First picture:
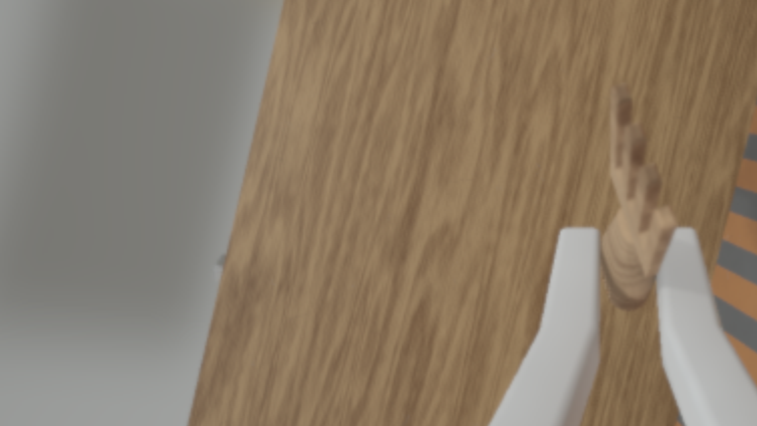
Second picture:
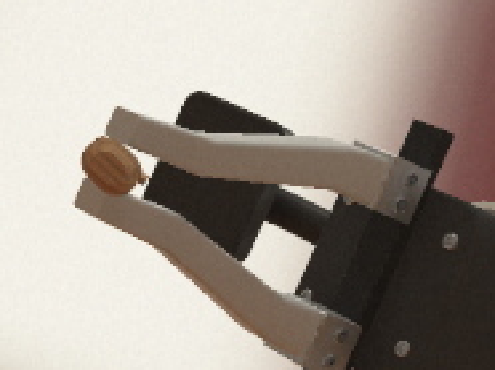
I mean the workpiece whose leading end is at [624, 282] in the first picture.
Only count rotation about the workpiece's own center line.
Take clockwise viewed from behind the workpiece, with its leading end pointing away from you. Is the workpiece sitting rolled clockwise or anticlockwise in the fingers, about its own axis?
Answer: anticlockwise
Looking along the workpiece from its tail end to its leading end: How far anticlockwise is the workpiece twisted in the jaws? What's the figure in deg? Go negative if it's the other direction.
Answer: 18
